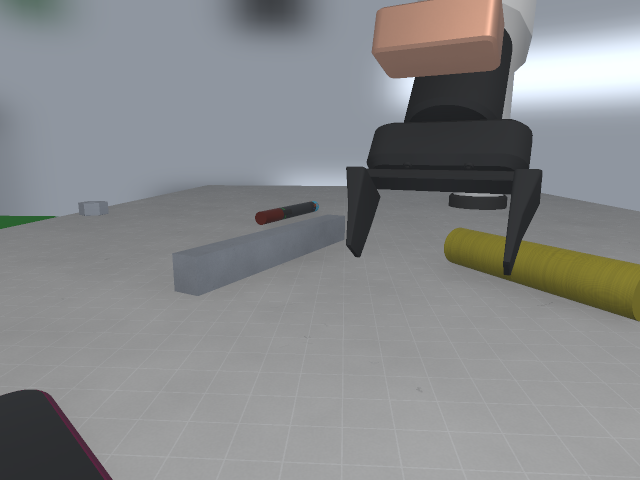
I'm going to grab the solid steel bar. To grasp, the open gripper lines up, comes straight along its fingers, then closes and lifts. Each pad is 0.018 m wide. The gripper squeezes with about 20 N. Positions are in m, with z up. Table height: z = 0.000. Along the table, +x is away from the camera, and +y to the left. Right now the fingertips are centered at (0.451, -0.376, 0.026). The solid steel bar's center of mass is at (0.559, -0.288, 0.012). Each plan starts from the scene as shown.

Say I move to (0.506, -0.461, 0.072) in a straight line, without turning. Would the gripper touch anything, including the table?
No.

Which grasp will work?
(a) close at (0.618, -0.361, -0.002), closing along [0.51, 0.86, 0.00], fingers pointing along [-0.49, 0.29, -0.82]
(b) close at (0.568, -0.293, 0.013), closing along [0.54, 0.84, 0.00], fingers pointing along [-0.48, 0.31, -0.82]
(b)

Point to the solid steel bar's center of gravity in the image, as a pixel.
(279, 244)

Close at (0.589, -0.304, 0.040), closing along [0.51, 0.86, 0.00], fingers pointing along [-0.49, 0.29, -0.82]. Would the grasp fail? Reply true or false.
true

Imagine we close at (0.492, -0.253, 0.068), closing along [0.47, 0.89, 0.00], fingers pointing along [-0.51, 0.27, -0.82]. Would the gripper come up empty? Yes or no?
Yes

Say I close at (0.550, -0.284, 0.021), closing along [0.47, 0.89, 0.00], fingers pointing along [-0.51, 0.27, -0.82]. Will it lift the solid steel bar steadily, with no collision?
Yes.

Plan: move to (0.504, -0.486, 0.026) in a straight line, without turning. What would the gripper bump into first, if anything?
The rod

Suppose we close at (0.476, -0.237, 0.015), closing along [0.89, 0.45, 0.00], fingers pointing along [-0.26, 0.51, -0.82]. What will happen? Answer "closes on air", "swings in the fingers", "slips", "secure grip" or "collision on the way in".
swings in the fingers

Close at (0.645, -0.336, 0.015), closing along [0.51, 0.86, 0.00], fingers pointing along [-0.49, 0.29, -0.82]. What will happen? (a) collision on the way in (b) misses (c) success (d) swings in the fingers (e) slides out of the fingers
d

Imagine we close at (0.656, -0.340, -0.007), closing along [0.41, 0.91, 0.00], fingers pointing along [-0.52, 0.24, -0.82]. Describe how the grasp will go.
A finger hits the table on the way in.

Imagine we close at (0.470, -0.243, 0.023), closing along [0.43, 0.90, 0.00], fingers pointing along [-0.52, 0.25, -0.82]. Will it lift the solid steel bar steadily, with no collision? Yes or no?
No
